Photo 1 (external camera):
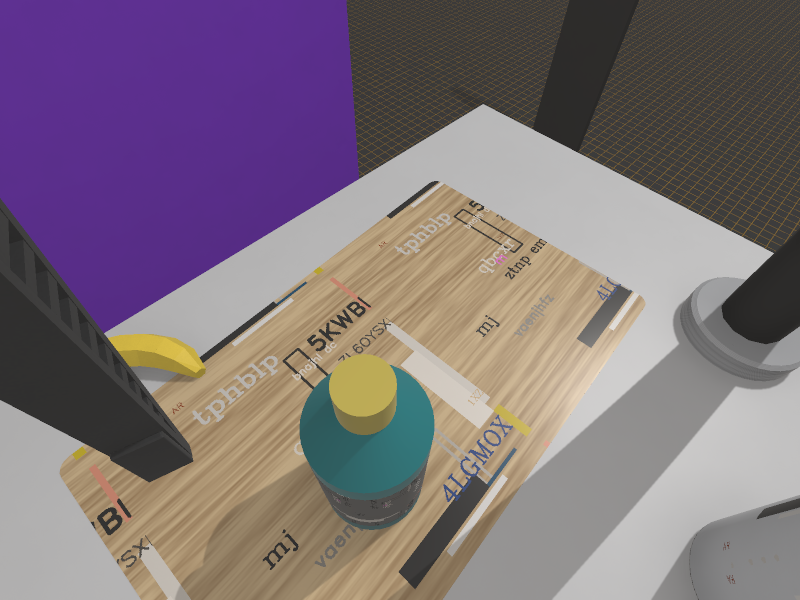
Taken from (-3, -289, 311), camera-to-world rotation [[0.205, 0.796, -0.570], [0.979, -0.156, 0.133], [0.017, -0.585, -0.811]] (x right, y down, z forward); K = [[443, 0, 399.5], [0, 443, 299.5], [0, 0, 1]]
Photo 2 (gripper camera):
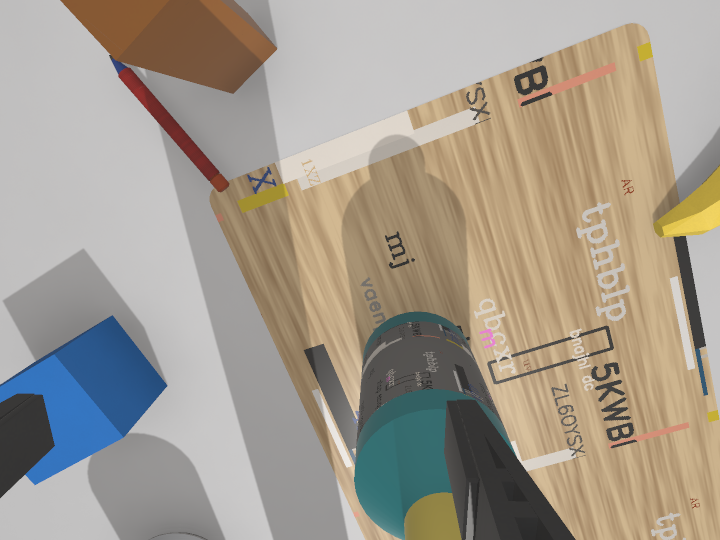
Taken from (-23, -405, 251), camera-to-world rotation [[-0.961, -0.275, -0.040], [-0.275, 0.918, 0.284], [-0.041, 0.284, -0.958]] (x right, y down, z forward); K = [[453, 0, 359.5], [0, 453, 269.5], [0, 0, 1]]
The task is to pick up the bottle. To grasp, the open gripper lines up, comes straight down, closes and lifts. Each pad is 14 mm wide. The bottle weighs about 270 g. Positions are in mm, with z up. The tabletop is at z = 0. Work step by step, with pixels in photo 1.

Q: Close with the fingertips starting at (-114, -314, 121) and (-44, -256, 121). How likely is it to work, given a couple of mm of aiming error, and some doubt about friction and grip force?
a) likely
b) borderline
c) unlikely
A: Open fingertips: (293, 356) and (449, 480)
Their height above the table: 121 mm
Way in: clear.
The fingers overlap it by 21 mm from their tips.
Width at the pads: 27 mm
Once gripped, the pads press on it head-on.
Weight: about 270 g
Center of mass: (370, 448), 4 mm horizontally from the middle of where it's gripped
The pads can hold that.
Answer: a
